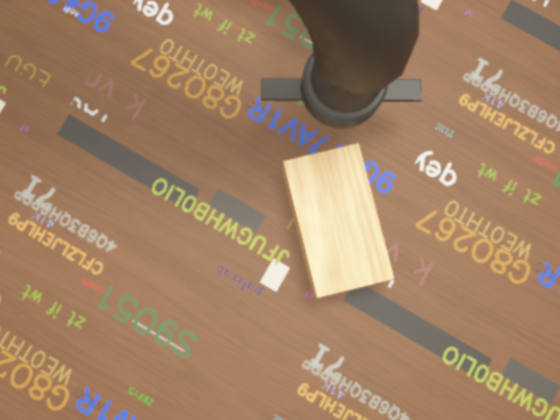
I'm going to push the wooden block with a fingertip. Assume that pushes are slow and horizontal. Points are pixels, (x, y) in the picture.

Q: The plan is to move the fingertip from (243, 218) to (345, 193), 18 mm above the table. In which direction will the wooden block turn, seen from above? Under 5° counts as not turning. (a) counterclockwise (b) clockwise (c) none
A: b
